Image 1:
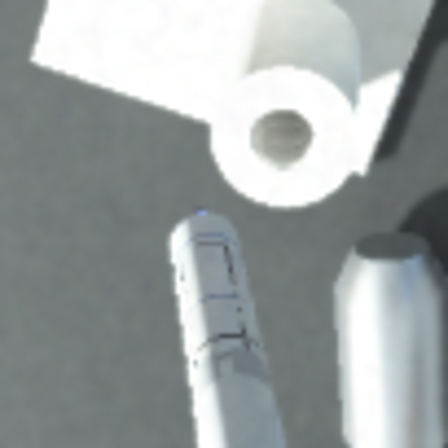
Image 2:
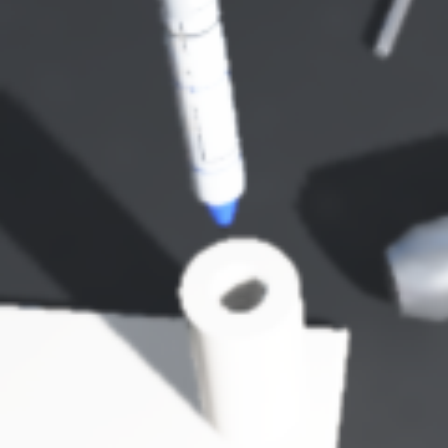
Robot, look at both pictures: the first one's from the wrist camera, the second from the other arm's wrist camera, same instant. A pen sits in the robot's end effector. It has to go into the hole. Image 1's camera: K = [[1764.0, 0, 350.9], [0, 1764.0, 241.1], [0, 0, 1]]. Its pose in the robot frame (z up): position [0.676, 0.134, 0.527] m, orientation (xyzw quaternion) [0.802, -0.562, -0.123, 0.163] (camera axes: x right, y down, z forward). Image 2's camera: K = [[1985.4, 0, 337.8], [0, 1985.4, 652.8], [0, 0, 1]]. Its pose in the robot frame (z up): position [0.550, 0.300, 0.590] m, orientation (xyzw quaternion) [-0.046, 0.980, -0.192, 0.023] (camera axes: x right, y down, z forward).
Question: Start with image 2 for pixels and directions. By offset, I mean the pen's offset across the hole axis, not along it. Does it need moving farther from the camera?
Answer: Yes.
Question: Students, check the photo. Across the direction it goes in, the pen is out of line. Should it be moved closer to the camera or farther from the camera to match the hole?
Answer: Farther
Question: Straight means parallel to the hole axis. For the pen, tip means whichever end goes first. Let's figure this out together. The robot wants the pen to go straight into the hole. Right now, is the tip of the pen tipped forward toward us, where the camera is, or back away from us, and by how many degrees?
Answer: Forward toward us, 9 degrees.
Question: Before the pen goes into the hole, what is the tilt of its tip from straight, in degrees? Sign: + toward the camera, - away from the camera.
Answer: +9°
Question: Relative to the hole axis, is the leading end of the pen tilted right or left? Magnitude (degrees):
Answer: 1° right
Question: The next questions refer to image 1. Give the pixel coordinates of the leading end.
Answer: [199, 210]
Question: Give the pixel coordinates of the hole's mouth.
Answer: [285, 138]
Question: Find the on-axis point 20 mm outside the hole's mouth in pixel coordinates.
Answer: [277, 192]
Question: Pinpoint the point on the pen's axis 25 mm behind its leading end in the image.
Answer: [215, 298]
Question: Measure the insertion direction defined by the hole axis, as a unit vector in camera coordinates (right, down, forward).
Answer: [0.01, -0.40, 0.92]
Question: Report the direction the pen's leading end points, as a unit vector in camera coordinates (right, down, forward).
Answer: [-0.15, -0.40, 0.91]
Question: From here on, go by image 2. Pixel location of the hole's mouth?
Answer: [239, 289]
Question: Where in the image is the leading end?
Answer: [225, 230]
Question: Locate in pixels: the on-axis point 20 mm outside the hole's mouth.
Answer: [230, 222]
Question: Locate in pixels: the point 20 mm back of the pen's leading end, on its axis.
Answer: [209, 134]
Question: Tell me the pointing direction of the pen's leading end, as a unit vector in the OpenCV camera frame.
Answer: [0.07, 0.52, 0.85]
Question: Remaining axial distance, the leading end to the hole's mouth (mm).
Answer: 31.1 mm
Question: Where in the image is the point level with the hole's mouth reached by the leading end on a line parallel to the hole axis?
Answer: [240, 335]
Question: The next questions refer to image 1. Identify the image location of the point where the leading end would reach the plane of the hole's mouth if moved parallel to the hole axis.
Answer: [220, 123]
